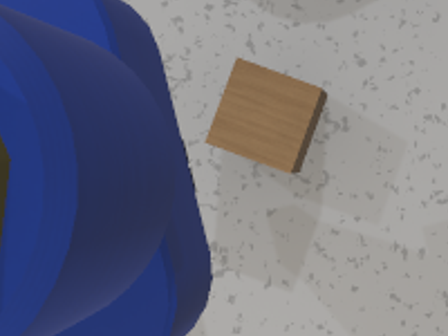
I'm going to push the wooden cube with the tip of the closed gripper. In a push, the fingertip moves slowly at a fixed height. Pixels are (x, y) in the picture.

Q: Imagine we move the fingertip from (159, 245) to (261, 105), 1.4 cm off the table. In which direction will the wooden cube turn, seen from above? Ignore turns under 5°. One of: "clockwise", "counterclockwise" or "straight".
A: clockwise

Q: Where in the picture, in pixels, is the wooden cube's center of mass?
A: (269, 117)

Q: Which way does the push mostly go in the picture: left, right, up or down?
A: up
